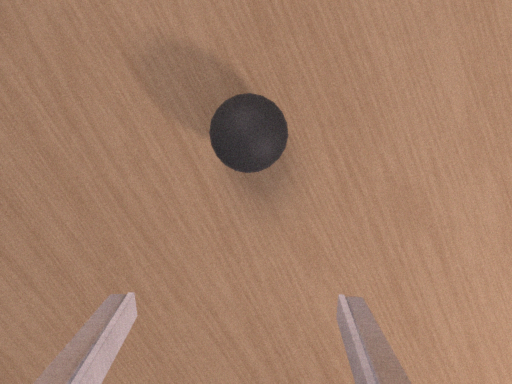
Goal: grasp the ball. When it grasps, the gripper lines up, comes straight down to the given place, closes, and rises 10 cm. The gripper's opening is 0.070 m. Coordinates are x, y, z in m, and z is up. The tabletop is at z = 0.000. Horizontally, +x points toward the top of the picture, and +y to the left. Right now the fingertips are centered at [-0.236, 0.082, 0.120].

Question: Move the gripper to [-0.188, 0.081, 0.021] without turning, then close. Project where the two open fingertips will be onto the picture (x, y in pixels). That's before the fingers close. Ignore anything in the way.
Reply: [189, 125] and [312, 125]

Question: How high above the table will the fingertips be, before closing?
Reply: 0.021 m

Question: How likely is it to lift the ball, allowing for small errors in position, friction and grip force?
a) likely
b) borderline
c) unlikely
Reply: a

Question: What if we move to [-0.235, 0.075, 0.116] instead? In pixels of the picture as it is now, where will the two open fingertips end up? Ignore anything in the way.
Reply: [158, 294] and [355, 296]

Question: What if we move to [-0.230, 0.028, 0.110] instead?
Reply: [290, 275] and [485, 277]

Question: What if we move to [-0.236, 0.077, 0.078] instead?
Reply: [179, 248] and [331, 250]

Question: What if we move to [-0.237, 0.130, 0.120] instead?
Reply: [3, 302] and [200, 304]

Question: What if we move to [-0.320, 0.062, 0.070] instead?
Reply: [218, 377] and [345, 379]

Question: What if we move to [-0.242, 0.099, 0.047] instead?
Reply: [153, 231] and [280, 232]

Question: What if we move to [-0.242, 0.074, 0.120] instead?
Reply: [160, 316] and [358, 319]
